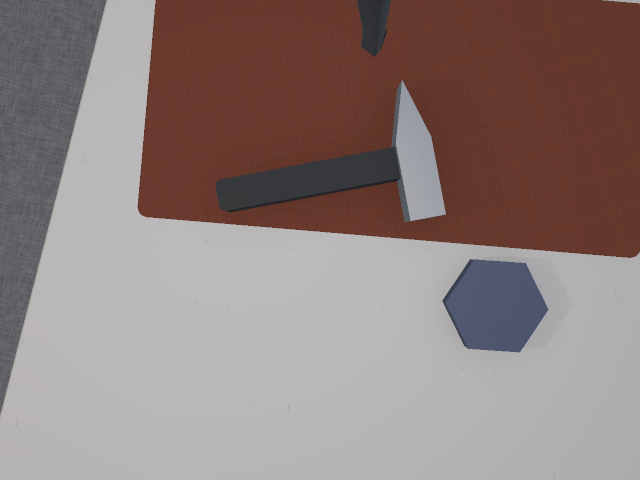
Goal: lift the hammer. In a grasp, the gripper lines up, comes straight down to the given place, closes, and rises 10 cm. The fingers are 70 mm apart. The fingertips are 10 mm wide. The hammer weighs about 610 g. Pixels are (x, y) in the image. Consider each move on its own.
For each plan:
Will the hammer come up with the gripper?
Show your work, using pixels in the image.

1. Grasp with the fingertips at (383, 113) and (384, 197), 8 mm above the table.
Way in: clear.
The fingers overlap it by 13 mm from their tips.
Width at the pads: 25 mm
Once gripped, the pads press on it head-on.
Weight: about 610 g
Center of mass: (405, 166), 17 mm horizontally from the middle of where it's gripped
The pads can hold that.
Answer: Yes

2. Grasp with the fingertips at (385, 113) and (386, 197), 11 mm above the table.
Way in: clear.
The fingers overlap it by 10 mm from their tips.
Width at the pads: 25 mm
Once gripped, the pads press on it head-on.
Weight: about 610 g
Center of mass: (405, 166), 16 mm horizontally from the middle of where it's gripped
The pads can hold that.
Answer: Yes
